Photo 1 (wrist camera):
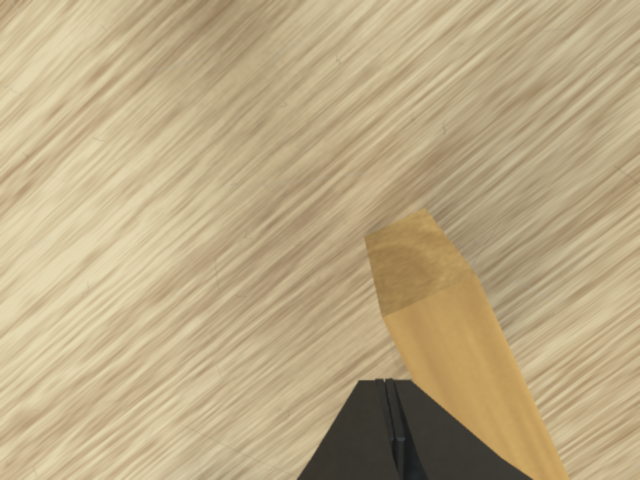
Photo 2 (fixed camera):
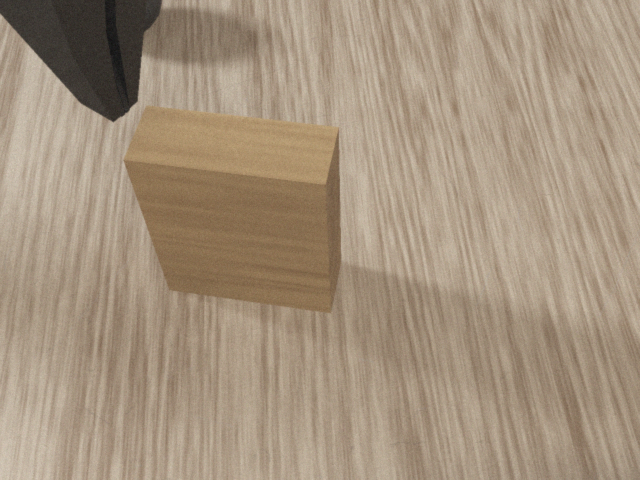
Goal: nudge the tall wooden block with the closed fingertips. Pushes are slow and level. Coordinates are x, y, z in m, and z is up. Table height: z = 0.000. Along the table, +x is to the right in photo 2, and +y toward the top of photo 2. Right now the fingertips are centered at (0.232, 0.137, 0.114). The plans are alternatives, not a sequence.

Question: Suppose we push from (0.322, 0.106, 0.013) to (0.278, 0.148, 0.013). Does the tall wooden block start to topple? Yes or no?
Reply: No

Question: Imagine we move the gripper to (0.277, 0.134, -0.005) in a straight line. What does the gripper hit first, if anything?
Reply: The tall wooden block
